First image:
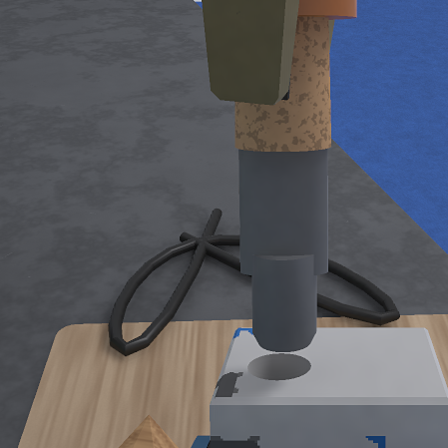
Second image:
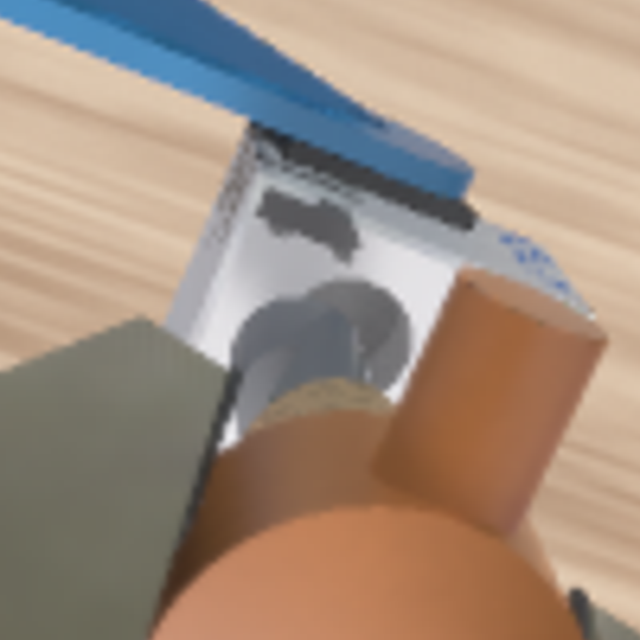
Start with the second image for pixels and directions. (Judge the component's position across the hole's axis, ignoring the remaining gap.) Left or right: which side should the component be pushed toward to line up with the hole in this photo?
right
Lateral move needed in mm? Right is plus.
4.0 mm
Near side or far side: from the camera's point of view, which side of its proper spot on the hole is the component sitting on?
Near side
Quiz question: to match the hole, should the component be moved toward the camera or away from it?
Away from it
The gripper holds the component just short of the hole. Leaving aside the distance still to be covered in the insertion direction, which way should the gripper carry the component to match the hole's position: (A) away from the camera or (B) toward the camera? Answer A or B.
A
